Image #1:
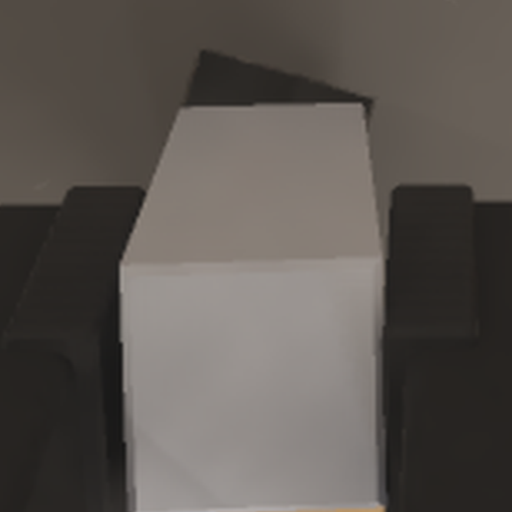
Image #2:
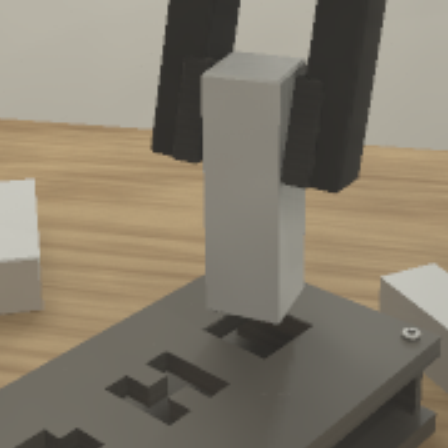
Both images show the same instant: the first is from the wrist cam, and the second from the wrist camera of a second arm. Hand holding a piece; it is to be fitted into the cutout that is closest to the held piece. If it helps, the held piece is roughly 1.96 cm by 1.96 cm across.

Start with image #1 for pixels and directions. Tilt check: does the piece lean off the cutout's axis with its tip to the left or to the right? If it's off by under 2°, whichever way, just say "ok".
ok

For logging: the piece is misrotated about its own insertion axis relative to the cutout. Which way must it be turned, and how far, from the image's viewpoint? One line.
clockwise 18 degrees

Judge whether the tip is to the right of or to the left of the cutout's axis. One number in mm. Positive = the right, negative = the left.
1.5

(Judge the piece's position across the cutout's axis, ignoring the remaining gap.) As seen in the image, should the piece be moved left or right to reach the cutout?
Left

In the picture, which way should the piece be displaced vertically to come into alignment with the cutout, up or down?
Up

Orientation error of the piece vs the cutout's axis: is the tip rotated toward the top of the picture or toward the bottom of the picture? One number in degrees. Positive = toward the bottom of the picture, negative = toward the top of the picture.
0

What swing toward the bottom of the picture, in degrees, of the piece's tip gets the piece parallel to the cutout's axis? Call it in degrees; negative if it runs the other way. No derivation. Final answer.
0
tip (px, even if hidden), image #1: (274, 192)
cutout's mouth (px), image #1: (261, 158)
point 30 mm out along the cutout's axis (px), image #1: (251, 228)
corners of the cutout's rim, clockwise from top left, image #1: (201, 49), (372, 99), (321, 266), (150, 218)
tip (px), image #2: (256, 299)
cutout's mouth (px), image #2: (258, 327)
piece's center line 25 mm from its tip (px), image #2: (255, 212)
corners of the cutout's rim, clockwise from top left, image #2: (204, 329), (252, 299), (312, 325), (264, 358)
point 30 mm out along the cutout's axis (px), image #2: (258, 222)
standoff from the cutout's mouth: 6.5 mm
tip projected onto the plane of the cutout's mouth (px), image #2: (256, 321)
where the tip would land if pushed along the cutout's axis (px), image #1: (275, 178)
